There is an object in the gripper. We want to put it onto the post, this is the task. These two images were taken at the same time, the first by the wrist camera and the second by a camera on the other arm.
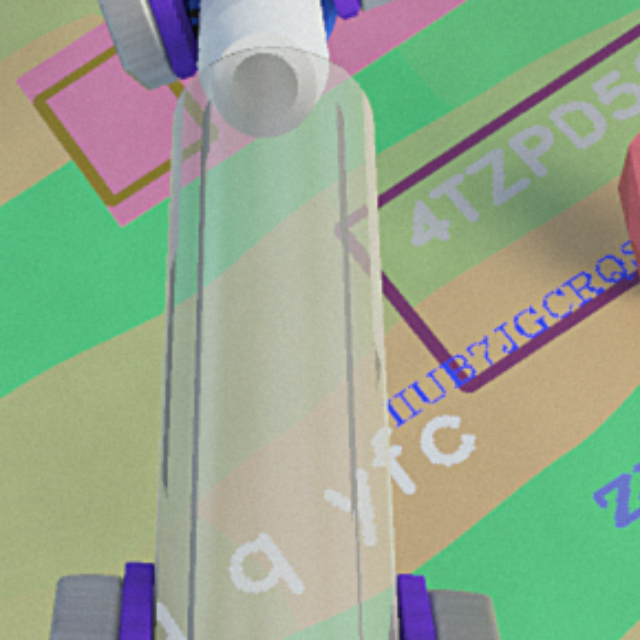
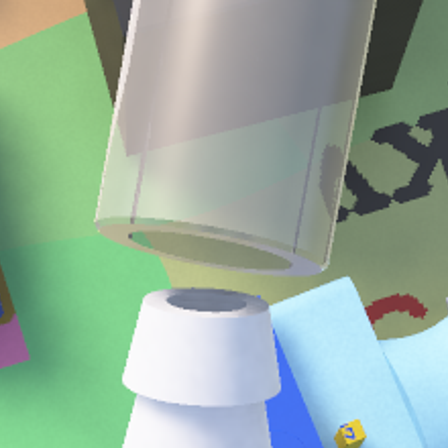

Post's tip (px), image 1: (264,86)
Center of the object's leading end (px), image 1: (273,127)
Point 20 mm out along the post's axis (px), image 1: (270,197)
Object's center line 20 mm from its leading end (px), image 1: (274,352)
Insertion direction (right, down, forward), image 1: [-0.03, -0.57, 0.82]
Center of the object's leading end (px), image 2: (210,251)
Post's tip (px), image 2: (206,302)
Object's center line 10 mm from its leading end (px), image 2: (242,70)
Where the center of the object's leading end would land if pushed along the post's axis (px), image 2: (207,294)
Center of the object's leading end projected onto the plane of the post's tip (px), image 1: (272,115)
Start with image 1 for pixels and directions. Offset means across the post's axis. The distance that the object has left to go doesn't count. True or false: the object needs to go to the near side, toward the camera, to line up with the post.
True
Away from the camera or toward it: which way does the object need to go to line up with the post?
toward
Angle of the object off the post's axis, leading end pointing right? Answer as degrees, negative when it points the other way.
+2.2
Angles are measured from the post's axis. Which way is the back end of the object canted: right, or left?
It's canted left.
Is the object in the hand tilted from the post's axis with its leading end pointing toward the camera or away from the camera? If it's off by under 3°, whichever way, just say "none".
Toward
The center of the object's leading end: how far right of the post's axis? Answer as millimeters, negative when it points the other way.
0
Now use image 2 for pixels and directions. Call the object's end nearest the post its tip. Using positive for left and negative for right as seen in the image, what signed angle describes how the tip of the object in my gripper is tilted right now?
6.8°
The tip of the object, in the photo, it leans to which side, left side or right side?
left
